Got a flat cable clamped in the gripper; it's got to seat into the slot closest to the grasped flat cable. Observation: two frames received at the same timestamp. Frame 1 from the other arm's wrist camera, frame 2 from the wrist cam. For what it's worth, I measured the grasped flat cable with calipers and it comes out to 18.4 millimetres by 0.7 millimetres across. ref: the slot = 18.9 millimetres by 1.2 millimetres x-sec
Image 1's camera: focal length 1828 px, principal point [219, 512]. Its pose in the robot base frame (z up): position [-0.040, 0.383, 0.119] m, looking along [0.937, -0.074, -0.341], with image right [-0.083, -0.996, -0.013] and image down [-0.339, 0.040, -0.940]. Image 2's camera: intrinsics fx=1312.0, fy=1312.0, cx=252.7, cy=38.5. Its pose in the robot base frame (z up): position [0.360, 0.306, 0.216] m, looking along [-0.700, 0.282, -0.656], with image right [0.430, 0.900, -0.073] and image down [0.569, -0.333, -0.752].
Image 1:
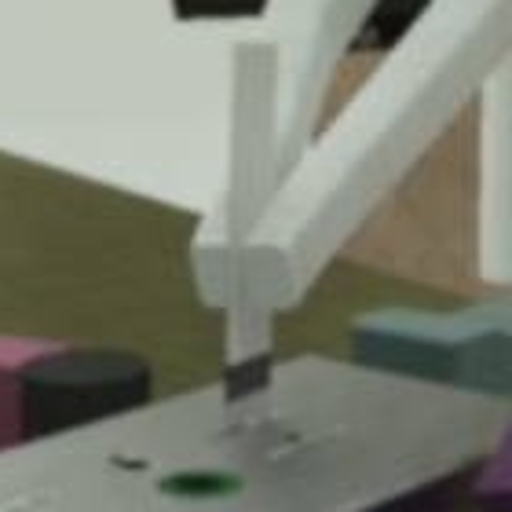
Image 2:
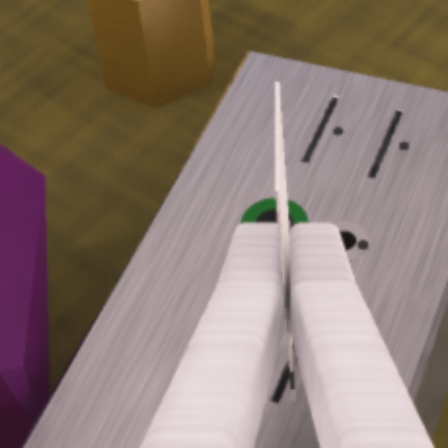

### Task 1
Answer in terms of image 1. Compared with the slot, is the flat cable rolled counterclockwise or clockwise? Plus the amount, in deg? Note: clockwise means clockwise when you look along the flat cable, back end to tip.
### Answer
Counterclockwise, 20°

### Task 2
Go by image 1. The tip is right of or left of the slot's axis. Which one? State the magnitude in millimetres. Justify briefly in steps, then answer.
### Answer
Tip at [247, 419], slot at [247, 426]
Gap along the axis ≈ 1.2 mm
Pushed straight in, it lands at [247, 426]
Its miss has a component of 0.4 px right
Scale that way ≈ 6.24 px/mm
Offset = 0.4 / 6.24 = 0.1 mm
Answer: Right, 0.1 mm

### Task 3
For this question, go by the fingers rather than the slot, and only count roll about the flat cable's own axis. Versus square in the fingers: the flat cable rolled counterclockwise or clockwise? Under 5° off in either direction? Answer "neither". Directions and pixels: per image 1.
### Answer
neither

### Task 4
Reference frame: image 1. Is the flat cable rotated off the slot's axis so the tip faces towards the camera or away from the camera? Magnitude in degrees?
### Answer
Towards, 7°
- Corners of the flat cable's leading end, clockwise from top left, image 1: [224, 428], [265, 410], [269, 410], [228, 429]
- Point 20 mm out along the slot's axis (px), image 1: [246, 304]
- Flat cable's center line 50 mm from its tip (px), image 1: [254, 99]
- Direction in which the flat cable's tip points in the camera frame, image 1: [-0.02, 0.97, 0.23]
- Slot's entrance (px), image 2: [294, 354]
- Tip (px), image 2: [293, 350]
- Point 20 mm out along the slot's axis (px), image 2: [287, 279]
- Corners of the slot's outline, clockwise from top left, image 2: [310, 310], [316, 312], [277, 401], [271, 399]
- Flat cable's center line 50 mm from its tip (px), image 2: [280, 171]
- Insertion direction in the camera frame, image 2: [0.07, 0.75, 0.66]
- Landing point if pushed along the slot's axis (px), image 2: [293, 354]
